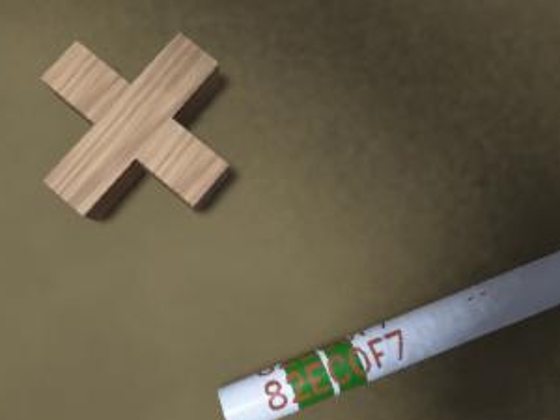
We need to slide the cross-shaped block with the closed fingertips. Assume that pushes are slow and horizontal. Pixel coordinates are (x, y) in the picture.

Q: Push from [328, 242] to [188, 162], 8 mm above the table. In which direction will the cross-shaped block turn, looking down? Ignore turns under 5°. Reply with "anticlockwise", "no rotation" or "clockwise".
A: no rotation
